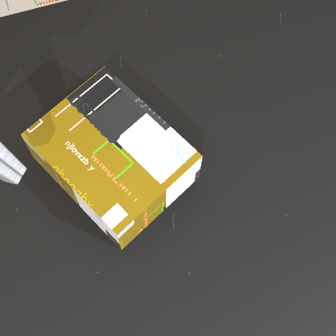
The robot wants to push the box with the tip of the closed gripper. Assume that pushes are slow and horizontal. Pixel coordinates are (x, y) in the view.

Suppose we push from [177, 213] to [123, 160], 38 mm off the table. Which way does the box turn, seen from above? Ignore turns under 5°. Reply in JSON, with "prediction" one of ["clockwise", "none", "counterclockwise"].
{"prediction": "none"}
